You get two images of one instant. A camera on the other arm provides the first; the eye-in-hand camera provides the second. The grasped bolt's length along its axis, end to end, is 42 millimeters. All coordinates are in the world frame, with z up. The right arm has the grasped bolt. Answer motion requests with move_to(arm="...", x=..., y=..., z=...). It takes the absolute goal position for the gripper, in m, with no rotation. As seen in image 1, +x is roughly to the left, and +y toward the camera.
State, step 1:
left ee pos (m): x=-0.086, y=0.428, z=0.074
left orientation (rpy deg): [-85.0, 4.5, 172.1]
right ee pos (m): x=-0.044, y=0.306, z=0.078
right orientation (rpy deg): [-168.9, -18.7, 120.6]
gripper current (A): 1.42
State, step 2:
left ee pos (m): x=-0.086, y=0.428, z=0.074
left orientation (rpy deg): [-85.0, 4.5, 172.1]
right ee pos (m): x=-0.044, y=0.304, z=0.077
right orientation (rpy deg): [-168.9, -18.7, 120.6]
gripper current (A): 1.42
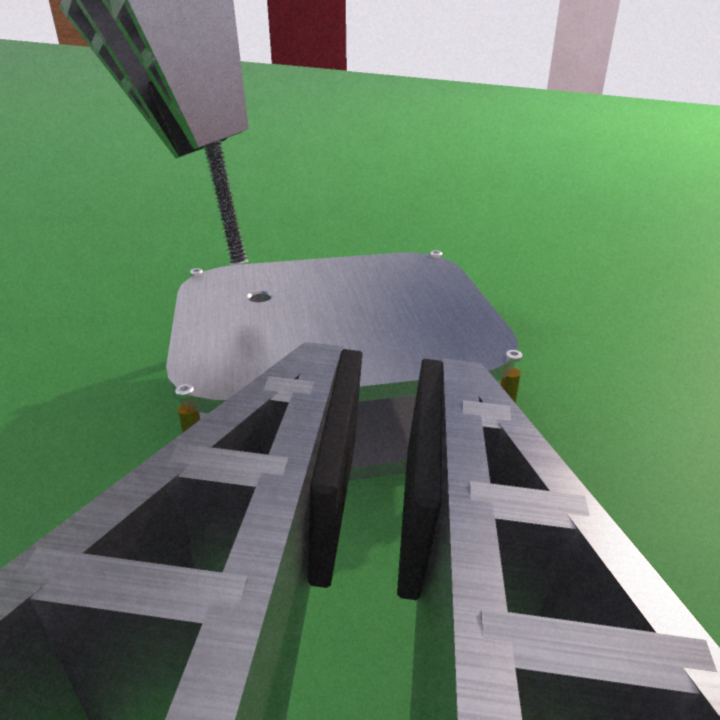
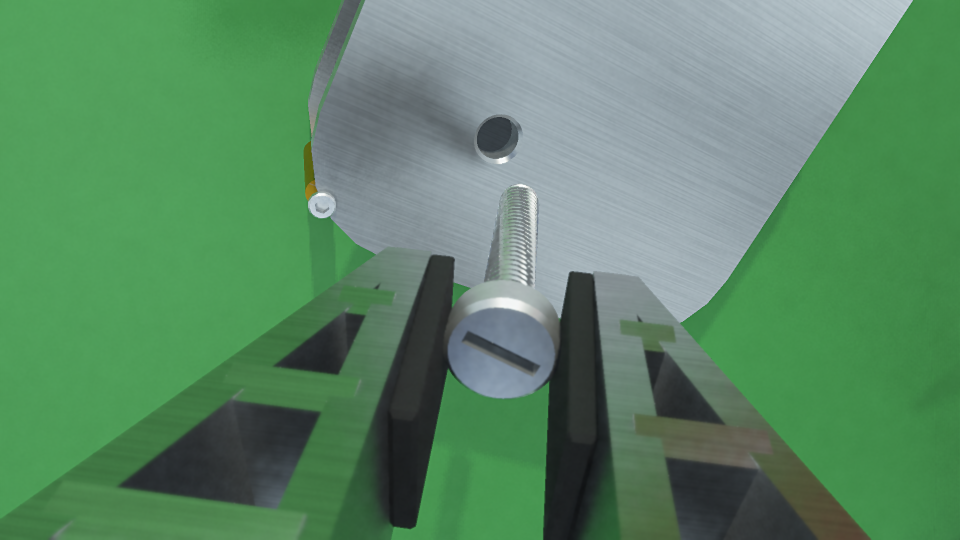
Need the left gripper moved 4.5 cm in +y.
move_to(arm="left", x=-0.086, y=0.473, z=0.074)
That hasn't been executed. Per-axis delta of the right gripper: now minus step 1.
x=0.000, y=-0.002, z=-0.001
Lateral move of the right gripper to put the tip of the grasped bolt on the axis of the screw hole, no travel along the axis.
move_to(arm="right", x=-0.049, y=0.301, z=0.077)
